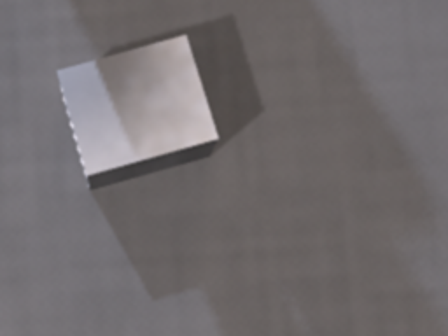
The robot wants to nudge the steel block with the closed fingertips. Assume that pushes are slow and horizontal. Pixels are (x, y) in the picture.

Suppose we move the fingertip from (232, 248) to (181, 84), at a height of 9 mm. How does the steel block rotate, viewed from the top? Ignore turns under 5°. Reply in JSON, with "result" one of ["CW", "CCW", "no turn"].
{"result": "CCW"}
